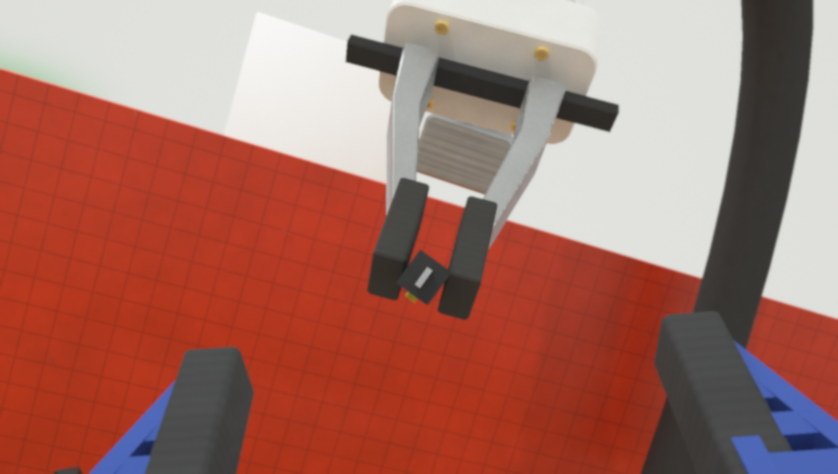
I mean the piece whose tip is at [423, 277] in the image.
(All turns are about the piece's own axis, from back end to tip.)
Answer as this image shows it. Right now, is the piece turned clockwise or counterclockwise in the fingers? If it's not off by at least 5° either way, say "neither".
clockwise
